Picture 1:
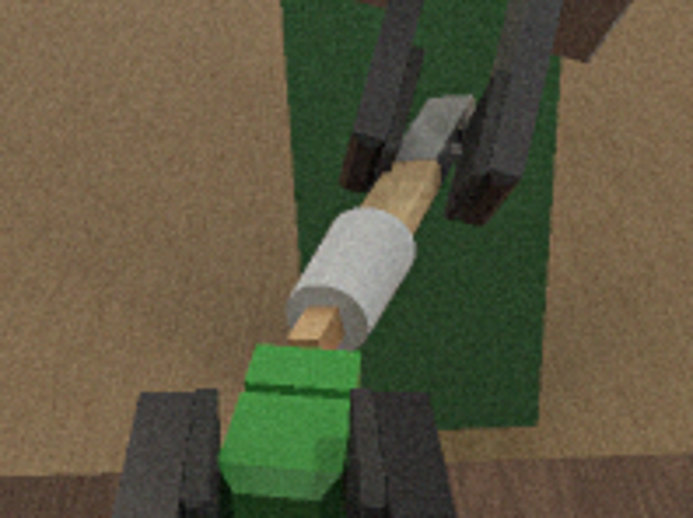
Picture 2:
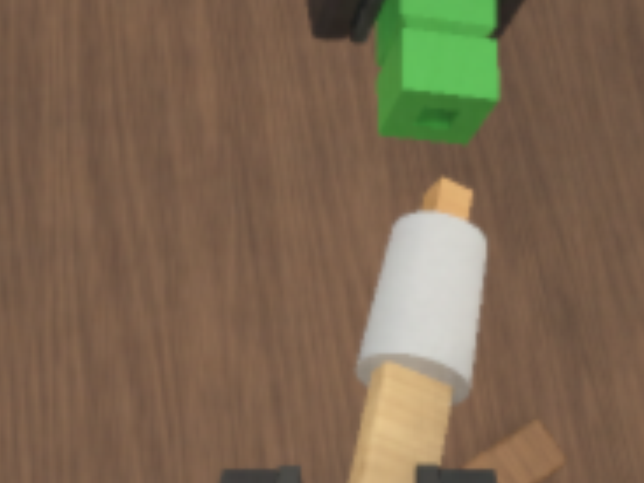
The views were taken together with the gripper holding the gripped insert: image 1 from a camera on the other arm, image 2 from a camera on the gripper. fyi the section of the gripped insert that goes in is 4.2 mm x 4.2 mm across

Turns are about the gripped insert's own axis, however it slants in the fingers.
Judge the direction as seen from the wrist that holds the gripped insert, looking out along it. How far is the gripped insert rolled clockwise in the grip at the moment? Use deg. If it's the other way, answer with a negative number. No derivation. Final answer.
26
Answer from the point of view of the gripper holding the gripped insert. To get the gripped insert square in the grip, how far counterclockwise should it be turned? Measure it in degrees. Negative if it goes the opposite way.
26
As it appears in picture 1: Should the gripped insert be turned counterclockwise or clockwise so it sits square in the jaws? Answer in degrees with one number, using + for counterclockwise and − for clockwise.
-26
